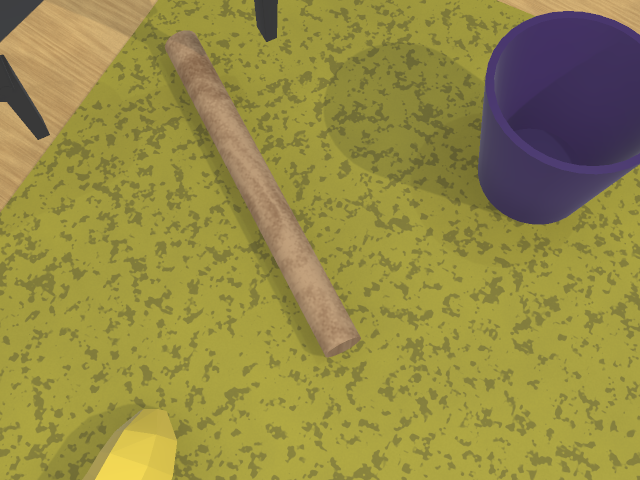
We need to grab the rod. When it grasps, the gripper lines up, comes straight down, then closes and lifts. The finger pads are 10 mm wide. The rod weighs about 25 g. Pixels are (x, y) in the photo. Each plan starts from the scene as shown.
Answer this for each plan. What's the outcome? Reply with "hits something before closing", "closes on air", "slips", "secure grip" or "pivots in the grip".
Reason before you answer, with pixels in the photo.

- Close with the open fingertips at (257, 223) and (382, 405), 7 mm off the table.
Way in: a finger hits the rod at (264, 209).
Answer: hits something before closing

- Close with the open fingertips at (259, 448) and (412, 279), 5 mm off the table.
Way in: clear.
The fingers overlap it by 13 mm from their tips.
They meet a corner or a slope.
That's too steep for friction to hold.
Answer: slips
